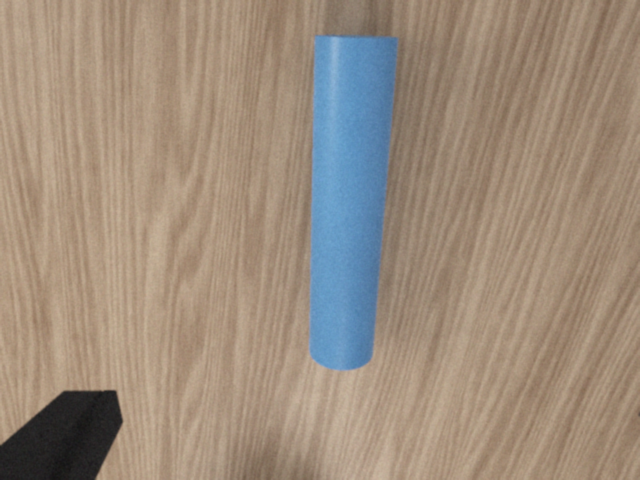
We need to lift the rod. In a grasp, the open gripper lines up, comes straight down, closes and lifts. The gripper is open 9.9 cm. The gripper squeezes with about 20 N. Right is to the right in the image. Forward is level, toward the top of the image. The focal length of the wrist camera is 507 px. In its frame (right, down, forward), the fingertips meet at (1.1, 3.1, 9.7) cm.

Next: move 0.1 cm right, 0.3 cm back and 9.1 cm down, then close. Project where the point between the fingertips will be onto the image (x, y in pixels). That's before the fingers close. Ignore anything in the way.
(355, 231)

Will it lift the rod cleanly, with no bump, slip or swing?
No

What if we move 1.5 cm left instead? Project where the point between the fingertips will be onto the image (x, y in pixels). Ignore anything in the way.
(300, 401)

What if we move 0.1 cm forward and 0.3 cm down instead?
(379, 386)

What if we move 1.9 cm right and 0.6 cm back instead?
(475, 425)

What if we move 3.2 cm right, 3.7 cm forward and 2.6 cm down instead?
(529, 175)

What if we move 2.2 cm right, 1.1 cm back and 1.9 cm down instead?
(461, 383)

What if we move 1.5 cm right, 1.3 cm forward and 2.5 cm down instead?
(438, 278)
